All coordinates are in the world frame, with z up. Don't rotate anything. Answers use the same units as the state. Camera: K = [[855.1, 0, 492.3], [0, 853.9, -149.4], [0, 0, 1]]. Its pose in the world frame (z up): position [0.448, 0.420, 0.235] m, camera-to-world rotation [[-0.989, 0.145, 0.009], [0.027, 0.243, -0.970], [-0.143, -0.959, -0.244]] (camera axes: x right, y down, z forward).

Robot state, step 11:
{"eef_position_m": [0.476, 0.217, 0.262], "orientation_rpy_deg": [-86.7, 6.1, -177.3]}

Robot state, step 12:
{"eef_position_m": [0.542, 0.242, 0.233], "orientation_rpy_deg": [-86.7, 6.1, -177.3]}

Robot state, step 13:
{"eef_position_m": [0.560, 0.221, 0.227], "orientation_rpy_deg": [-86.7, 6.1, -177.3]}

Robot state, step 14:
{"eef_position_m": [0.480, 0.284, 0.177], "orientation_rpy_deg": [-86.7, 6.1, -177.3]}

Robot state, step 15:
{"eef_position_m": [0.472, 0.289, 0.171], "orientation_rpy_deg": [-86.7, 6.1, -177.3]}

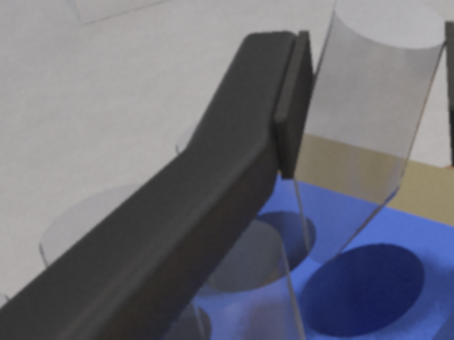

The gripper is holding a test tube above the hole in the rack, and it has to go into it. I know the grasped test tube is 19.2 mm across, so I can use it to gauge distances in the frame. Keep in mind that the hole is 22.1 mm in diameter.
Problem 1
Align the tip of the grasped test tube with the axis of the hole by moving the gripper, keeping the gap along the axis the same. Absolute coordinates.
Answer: [0.466, 0.290, 0.171]

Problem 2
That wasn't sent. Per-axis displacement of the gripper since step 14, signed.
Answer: [-0.008, 0.005, -0.006]
